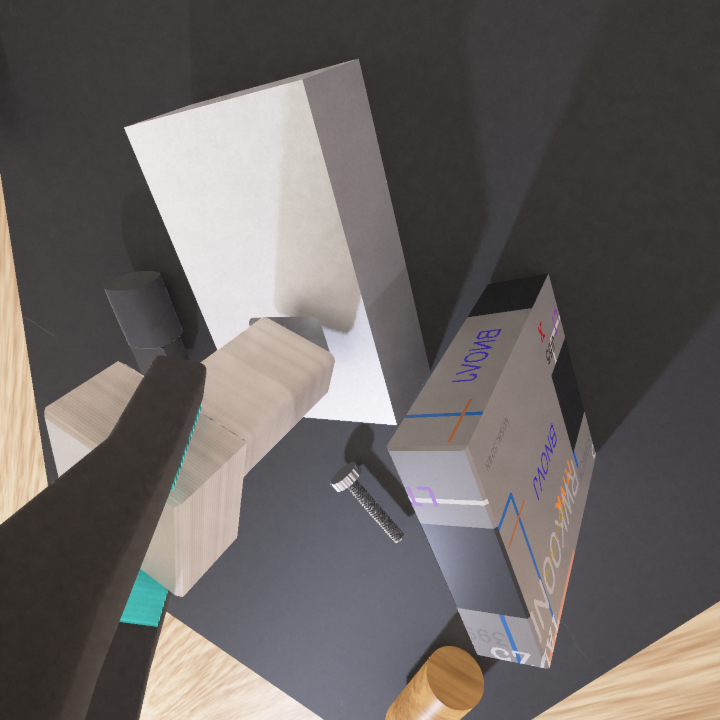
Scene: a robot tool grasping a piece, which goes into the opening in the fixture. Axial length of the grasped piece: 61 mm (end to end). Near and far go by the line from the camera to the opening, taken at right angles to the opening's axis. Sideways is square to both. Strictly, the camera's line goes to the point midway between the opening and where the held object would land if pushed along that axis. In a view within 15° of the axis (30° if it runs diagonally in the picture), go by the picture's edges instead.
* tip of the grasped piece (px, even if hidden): (296, 353)
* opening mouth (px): (289, 341)
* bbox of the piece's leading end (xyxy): [262, 317, 334, 389]
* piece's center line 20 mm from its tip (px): (248, 395)
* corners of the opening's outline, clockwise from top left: (246, 317), (318, 316), (334, 366), (264, 364)
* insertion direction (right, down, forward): [0.44, -0.53, 0.72]
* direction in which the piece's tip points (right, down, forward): [0.51, -0.50, 0.70]
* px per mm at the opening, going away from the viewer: 2.5
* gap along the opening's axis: 6.2 mm
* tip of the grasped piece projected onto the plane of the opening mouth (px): (308, 341)
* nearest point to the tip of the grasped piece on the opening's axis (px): (277, 353)
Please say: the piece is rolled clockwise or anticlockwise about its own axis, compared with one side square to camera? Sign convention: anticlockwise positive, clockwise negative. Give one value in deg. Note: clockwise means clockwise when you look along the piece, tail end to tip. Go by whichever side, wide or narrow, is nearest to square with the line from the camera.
29
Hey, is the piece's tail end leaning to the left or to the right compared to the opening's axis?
left
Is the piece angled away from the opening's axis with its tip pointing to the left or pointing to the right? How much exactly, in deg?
right, 4 degrees
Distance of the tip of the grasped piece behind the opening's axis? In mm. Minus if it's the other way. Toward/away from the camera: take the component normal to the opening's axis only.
-5.1
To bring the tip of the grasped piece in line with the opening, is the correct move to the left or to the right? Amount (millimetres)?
left, 3.6 mm
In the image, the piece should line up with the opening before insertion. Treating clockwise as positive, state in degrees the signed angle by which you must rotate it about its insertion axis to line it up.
-28°
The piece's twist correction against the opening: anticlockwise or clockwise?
The twist correction is anticlockwise.
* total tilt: 5 degrees
